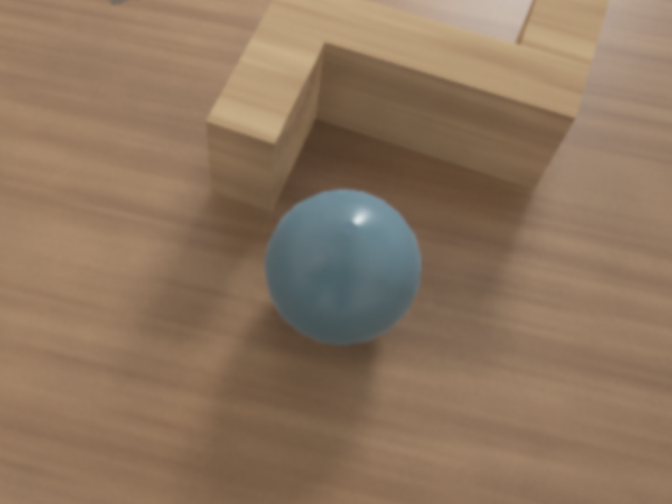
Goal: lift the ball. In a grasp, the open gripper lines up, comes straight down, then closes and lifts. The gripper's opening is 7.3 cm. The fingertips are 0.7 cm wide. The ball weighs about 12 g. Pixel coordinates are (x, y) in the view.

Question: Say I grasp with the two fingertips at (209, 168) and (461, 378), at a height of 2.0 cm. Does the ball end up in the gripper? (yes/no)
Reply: yes
